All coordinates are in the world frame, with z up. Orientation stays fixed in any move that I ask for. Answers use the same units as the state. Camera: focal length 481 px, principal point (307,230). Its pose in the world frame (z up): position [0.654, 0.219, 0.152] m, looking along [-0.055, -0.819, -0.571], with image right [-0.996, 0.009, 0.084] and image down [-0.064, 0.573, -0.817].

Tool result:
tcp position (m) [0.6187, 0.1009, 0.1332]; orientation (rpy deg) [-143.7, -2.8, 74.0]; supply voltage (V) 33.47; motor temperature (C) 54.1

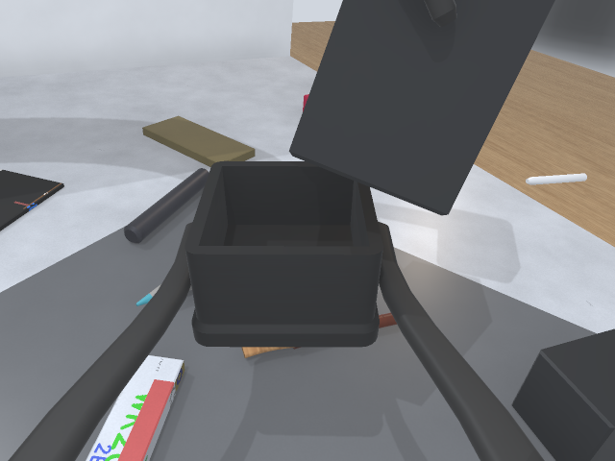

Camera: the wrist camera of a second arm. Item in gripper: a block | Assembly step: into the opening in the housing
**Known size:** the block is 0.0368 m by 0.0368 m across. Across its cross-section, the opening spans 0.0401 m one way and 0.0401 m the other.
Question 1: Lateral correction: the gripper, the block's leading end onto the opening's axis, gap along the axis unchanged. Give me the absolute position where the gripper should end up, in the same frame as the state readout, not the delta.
[0.6394, 0.0981, 0.1317]
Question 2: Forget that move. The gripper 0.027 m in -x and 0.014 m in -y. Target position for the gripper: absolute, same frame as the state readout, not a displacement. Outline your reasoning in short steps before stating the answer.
Now at [0.6187, 0.1009, 0.1332]
Move by [-0.0270, -0.0140, 0.0000]
x: 0.6187 - 0.0270 = 0.5917
y: 0.1009 - 0.0140 = 0.0869
z: 0.1332 + 0.0000 = 0.1332
So: [0.5917, 0.0869, 0.1332]
